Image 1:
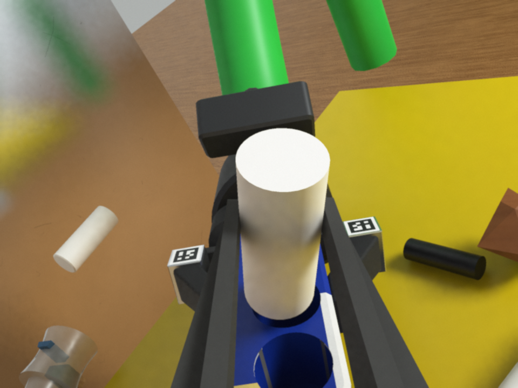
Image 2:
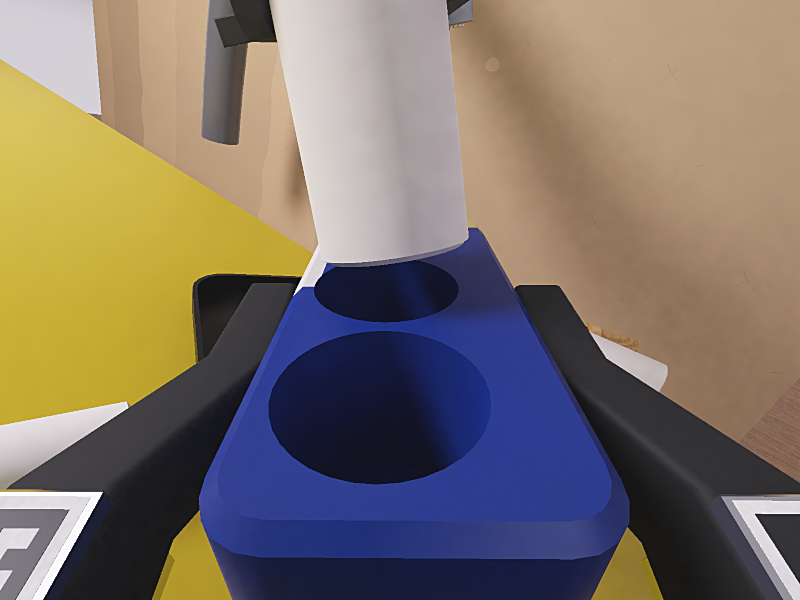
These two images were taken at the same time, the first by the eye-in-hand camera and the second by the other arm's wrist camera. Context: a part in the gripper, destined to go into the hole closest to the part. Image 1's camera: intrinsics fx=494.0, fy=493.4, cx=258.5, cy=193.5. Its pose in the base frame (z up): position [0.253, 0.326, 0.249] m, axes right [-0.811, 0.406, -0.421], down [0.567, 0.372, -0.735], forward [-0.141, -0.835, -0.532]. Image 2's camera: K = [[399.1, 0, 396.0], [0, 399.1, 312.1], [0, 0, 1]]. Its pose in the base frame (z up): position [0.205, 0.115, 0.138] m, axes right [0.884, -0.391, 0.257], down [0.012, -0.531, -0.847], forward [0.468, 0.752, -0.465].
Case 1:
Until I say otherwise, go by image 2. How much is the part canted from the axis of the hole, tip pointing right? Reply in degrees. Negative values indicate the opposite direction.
8.7
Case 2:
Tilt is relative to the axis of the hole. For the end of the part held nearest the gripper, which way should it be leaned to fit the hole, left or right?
right
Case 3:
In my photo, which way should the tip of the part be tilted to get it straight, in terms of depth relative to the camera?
Away from the camera
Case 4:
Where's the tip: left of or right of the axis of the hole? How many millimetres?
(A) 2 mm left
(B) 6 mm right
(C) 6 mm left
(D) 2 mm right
D
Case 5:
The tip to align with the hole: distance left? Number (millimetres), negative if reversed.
2
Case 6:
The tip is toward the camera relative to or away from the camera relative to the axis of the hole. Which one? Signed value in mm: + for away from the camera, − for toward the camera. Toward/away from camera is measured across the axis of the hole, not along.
0
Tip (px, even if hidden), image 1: [279, 289]
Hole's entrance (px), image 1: [285, 300]
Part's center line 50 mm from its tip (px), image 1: [281, 205]
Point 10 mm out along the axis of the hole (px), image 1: [282, 282]
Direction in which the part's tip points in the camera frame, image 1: [0.01, 0.69, 0.72]
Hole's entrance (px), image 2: [386, 284]
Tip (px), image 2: [395, 251]
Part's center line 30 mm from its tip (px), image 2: [369, 76]
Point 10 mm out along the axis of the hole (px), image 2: [386, 236]
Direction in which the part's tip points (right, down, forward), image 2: [0.15, 0.95, 0.29]
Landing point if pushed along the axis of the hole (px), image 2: [395, 284]
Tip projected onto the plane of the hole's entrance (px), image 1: [281, 301]
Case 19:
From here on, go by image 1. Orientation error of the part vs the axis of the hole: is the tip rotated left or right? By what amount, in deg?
Left, 7.8 degrees
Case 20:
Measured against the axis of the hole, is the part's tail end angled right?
Yes
